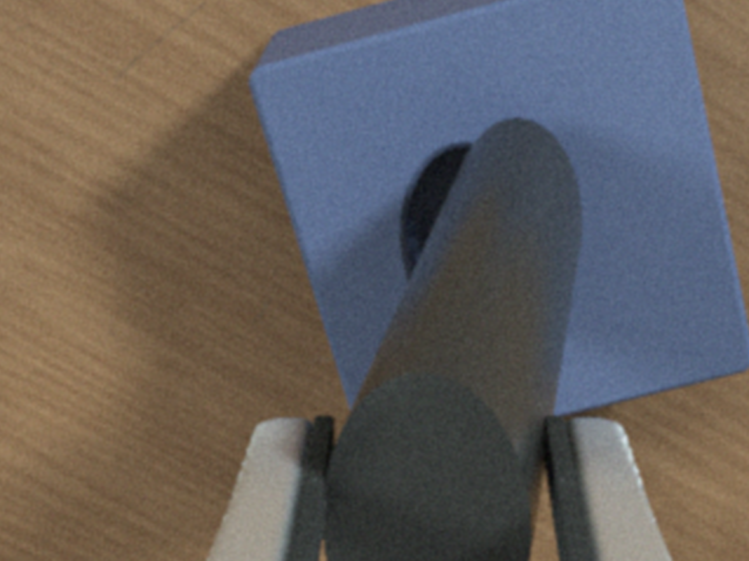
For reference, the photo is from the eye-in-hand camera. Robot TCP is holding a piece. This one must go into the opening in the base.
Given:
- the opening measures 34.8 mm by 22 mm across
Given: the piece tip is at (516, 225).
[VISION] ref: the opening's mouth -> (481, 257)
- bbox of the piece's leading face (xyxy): [450, 118, 582, 325]
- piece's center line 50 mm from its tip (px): (478, 353)
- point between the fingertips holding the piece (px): (439, 434)
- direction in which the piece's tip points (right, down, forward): [0.14, -0.40, 0.91]
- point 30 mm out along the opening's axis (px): (488, 323)
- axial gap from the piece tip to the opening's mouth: 6.3 mm
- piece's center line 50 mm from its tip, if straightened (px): (540, 344)
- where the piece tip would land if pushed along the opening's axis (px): (513, 213)
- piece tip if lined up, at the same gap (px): (482, 270)
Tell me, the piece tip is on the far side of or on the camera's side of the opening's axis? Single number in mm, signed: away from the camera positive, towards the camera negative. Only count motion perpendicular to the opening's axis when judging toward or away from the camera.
-6.1
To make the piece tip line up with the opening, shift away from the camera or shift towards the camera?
away
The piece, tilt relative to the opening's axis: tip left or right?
right
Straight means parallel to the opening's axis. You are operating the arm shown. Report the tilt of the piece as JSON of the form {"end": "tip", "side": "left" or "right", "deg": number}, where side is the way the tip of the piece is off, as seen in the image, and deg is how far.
{"end": "tip", "side": "right", "deg": 8}
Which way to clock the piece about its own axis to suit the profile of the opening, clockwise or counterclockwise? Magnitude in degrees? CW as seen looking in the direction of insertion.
counterclockwise, 15°
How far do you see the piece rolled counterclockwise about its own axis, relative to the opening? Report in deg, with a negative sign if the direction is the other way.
-15
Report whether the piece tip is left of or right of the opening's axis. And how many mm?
right, 6.0 mm
